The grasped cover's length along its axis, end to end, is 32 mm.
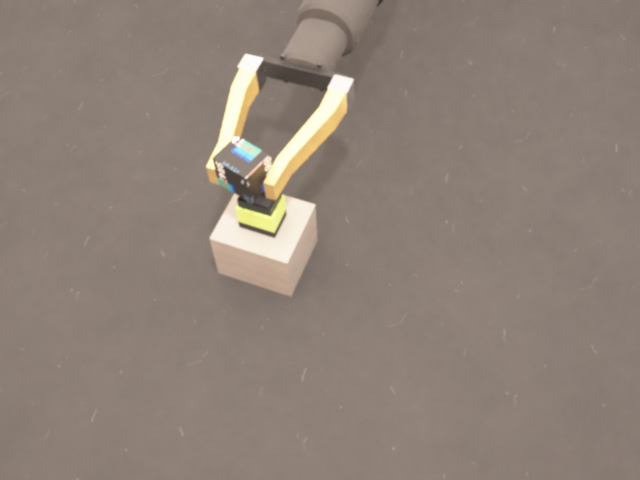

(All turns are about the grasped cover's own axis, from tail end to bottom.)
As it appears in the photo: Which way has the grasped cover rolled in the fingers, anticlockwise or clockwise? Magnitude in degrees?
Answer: 17.1 degrees clockwise
